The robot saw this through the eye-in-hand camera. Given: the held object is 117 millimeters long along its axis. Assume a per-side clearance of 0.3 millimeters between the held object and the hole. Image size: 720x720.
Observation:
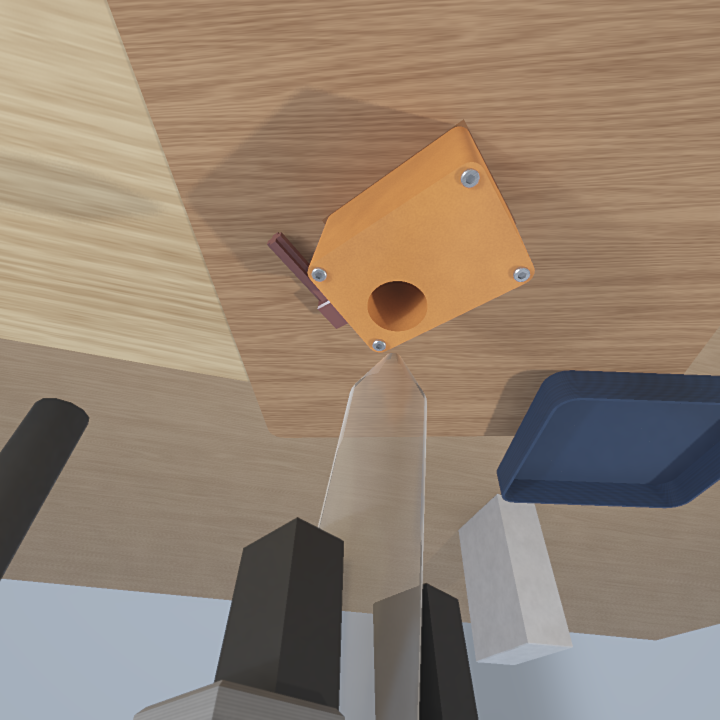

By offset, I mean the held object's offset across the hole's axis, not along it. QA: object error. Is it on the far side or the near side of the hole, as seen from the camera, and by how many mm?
Near side, 1 mm
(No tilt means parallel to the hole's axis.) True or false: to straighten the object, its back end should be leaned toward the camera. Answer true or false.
false
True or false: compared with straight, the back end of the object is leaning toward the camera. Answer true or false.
true
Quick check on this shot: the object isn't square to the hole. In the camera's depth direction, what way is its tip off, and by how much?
Away from the camera, 3°
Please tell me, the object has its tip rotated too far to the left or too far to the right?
Too far to the right.
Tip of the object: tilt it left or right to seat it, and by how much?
Left by 3°
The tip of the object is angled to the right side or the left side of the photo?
It is angled to the right side.
